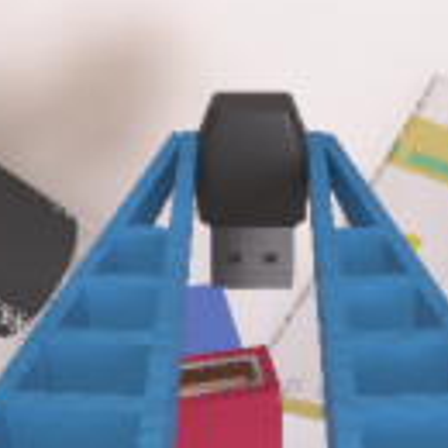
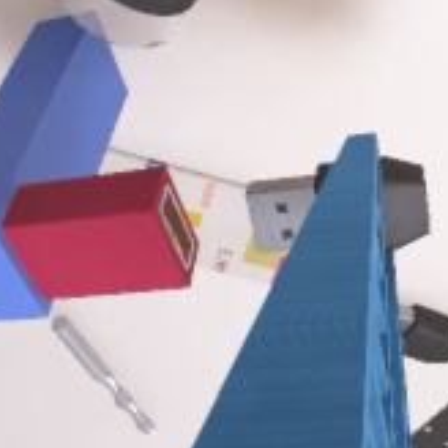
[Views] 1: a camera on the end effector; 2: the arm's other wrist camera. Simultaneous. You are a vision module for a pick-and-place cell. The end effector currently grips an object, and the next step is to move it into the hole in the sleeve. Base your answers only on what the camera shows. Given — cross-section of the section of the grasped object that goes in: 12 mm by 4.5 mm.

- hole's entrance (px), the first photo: (212, 376)
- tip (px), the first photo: (252, 280)
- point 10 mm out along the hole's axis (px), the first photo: (209, 323)
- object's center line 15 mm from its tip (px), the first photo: (252, 194)
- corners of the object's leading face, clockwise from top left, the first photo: (211, 271), (292, 272), (293, 289), (210, 289)
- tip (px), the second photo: (253, 217)
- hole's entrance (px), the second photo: (177, 228)
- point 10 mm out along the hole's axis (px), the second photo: (236, 221)
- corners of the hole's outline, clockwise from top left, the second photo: (167, 189), (191, 243), (186, 265), (161, 211)
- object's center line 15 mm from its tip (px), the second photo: (339, 208)
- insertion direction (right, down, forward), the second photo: [-0.99, 0.12, 0.10]
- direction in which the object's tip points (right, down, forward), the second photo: [-0.99, 0.11, 0.06]
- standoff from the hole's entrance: 10 mm
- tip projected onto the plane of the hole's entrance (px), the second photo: (201, 223)
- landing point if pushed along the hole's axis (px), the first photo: (254, 329)

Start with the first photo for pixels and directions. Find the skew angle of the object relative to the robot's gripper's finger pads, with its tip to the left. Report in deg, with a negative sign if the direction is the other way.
0.0

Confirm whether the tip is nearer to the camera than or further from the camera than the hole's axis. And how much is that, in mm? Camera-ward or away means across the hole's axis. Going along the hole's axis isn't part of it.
10 mm further

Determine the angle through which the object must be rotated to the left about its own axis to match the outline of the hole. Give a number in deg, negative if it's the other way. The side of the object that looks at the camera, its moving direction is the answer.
-12.2

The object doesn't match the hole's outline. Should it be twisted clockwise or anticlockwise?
anticlockwise

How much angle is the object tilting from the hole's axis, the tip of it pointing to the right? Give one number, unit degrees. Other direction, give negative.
-1.6

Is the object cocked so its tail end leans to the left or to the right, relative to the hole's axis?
right
